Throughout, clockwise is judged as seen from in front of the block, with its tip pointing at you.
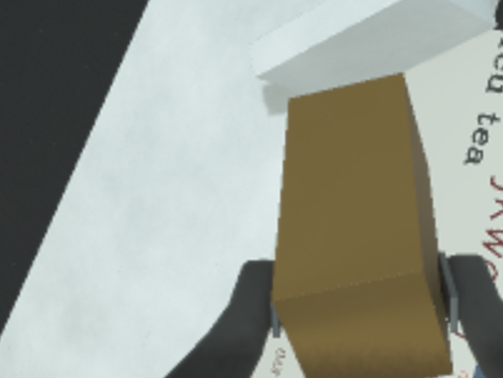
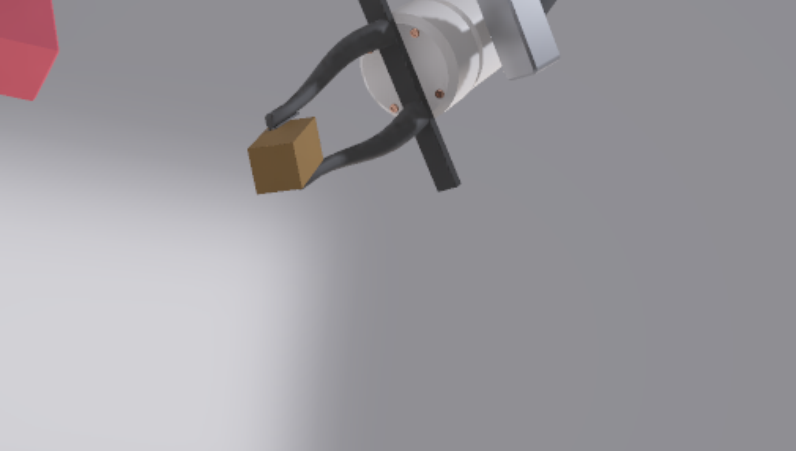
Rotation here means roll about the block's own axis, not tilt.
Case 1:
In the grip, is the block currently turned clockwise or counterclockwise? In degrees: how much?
clockwise, 13.4 deg
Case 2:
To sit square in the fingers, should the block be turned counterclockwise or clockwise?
counterclockwise
